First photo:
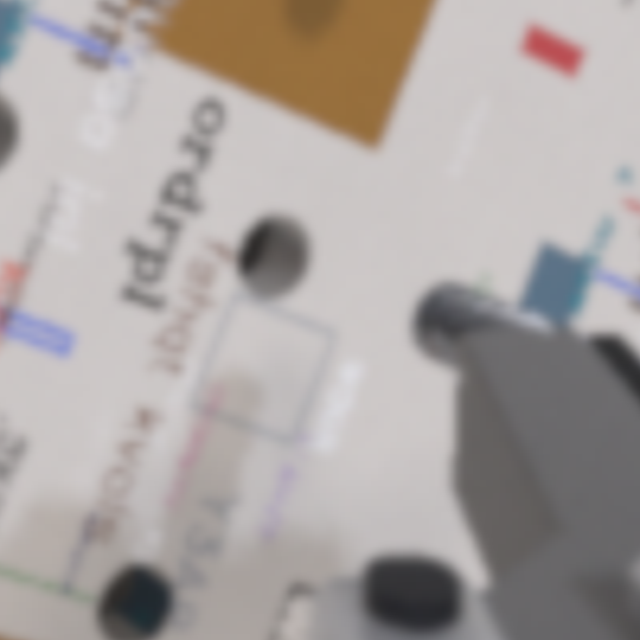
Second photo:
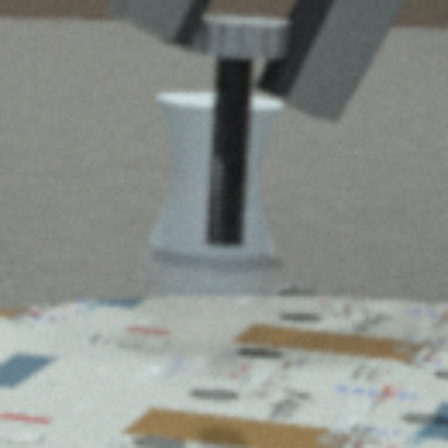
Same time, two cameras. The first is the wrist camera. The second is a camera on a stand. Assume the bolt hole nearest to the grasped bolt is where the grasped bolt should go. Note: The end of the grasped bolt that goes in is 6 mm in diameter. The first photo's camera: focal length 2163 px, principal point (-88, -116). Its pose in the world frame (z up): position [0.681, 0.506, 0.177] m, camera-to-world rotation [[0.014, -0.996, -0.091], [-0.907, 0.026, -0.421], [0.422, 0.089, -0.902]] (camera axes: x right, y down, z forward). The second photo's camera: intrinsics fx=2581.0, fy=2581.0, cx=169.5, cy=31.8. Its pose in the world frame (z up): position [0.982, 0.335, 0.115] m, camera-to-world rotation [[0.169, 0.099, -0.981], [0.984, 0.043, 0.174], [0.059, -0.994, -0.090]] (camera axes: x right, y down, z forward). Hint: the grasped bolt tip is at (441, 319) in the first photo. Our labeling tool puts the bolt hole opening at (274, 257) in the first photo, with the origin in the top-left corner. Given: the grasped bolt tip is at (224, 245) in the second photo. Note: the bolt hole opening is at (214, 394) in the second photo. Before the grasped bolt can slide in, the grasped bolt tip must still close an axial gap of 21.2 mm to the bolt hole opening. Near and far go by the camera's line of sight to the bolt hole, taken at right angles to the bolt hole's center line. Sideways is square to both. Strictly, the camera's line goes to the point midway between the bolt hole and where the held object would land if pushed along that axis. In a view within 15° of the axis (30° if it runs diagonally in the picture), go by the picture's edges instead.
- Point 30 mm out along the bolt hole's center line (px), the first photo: (522, 363)
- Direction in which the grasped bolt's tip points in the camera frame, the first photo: [-0.42, -0.09, 0.90]
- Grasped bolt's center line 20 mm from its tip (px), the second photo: (232, 102)
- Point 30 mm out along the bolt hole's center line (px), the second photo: (227, 182)
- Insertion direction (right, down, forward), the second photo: [-0.06, 0.99, 0.09]
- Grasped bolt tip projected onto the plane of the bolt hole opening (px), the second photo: (214, 395)
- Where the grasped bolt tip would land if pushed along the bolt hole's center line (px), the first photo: (274, 249)
